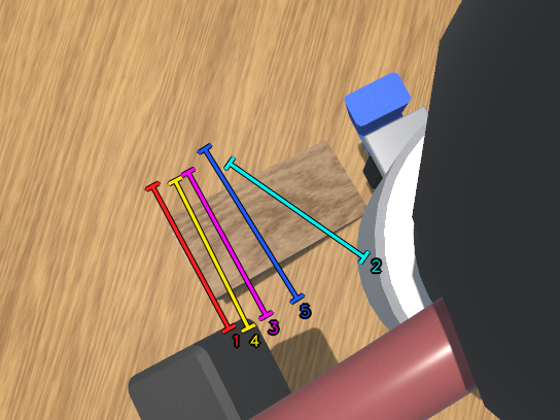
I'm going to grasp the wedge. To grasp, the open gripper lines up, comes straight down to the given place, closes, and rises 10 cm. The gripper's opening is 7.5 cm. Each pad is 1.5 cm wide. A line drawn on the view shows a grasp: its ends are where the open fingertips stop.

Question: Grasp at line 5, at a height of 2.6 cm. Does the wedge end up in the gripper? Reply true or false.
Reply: false
